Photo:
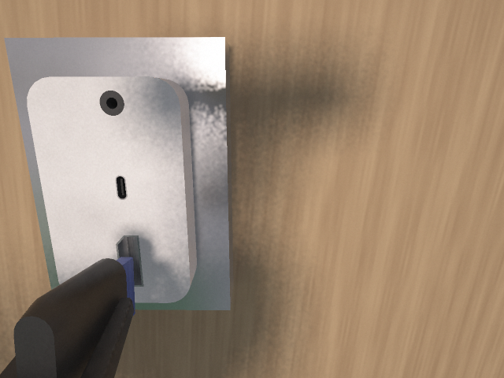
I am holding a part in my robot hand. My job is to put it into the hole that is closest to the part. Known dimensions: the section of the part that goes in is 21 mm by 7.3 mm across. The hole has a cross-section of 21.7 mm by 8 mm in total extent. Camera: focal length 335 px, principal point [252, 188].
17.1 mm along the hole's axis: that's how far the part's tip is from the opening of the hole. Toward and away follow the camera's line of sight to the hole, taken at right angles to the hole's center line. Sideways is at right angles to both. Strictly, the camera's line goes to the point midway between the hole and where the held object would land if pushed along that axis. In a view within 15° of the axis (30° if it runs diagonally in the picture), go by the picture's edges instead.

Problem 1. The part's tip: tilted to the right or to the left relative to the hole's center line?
right
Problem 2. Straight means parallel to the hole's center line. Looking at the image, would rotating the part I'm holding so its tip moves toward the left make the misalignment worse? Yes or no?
No
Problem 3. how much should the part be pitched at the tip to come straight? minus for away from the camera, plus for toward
+4°
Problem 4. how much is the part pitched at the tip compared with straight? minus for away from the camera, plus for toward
-4°
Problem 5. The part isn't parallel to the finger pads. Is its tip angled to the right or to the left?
right
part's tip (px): [124, 285]
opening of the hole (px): [129, 261]
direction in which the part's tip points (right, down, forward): [0.09, -0.13, 0.99]
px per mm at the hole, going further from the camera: 2.2
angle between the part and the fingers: 19°
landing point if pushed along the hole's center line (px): [140, 261]
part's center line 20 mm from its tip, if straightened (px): [99, 321]
